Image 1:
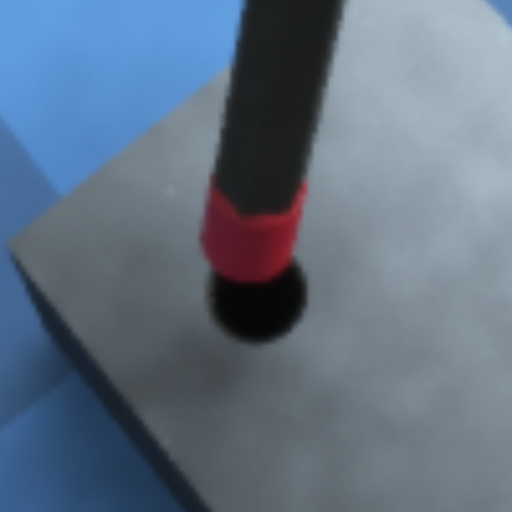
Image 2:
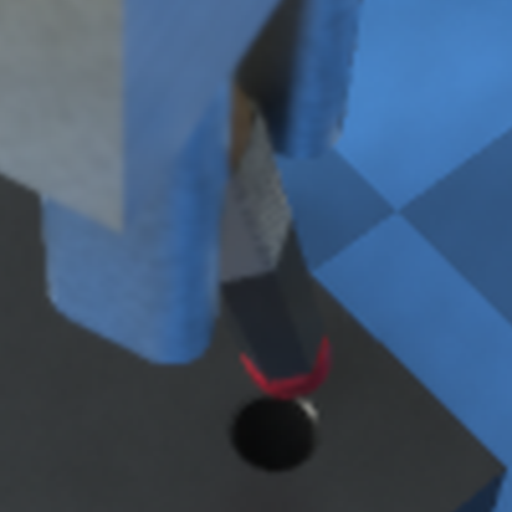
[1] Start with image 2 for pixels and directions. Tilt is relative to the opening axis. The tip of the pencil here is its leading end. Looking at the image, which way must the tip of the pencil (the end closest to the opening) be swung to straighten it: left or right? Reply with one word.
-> left
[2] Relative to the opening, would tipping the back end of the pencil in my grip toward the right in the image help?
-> Yes
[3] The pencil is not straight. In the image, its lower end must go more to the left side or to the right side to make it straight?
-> left
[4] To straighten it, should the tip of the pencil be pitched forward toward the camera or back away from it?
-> The tip should be pitched forward toward the camera.
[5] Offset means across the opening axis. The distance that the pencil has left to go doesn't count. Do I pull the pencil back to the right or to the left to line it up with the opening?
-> left
